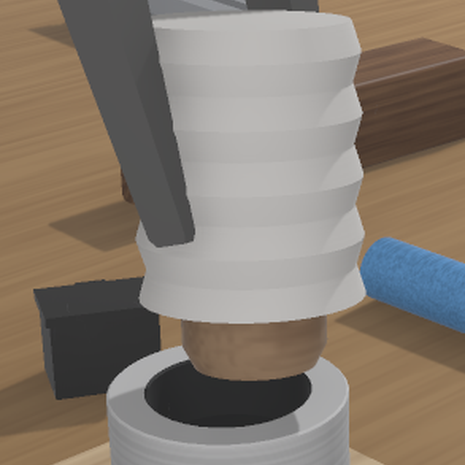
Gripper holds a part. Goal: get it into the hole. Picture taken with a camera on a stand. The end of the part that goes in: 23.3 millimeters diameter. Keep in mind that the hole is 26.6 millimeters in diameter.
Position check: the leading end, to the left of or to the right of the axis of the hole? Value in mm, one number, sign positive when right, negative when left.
+5

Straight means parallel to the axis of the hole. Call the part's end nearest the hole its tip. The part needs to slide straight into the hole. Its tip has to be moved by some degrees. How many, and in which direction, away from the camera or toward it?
9.4 degrees, away from the camera.

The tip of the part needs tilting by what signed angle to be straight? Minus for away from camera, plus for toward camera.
-9.4°

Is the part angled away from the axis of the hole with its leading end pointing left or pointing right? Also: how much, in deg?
right, 0.1 deg

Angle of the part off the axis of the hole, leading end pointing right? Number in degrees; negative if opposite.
+0.1

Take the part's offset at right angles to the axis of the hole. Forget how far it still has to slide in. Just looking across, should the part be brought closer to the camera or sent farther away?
farther away

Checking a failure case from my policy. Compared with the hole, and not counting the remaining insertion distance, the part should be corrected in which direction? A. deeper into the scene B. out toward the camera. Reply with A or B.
A

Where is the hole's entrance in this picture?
(228, 389)

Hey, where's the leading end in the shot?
(255, 363)

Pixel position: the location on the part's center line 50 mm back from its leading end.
(244, 51)

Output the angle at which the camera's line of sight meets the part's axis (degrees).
73.8 deg

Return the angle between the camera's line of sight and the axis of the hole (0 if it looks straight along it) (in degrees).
63.6 deg

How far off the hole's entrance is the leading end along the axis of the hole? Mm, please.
6 mm

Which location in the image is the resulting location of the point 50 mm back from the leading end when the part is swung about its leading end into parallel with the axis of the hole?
(245, 62)

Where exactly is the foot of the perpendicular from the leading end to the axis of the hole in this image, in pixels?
(227, 357)

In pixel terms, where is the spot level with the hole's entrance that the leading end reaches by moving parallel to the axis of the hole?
(257, 394)
